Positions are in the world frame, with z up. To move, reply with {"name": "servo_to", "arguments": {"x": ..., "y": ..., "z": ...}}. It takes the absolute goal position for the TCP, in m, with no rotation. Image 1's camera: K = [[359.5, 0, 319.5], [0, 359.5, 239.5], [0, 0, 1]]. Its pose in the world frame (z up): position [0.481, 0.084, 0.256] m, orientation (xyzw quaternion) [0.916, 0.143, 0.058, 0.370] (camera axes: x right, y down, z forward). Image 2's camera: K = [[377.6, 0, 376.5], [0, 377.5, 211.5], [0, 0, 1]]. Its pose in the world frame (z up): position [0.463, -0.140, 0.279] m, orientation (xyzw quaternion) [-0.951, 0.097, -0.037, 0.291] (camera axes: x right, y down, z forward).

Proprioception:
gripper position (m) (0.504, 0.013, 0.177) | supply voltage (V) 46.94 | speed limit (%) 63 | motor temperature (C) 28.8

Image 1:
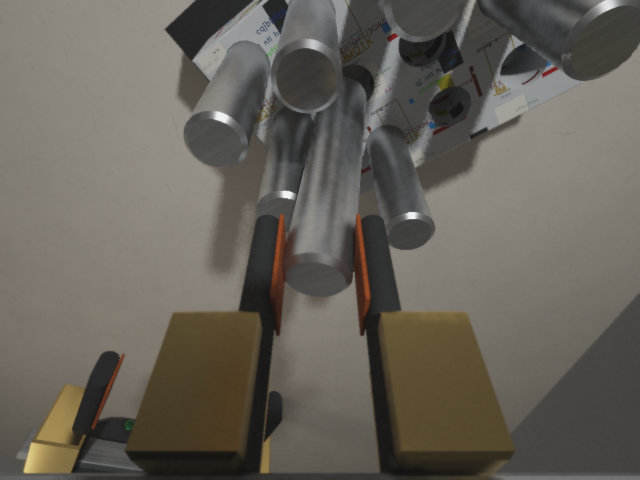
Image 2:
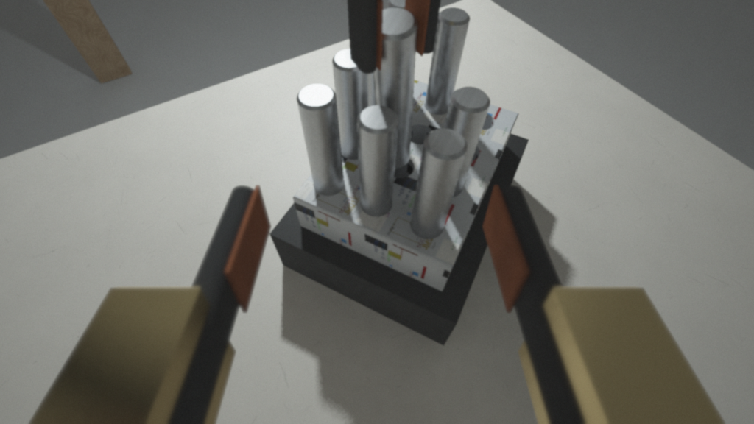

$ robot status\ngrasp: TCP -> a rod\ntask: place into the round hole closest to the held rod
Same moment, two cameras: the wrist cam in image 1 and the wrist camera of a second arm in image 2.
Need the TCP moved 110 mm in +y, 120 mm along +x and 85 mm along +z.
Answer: {"name": "servo_to", "arguments": {"x": 0.624, "y": 0.123, "z": 0.262}}
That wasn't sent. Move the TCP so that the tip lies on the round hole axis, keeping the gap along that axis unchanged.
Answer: {"name": "servo_to", "arguments": {"x": 0.509, "y": 0.014, "z": 0.177}}
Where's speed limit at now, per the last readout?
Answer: 63%
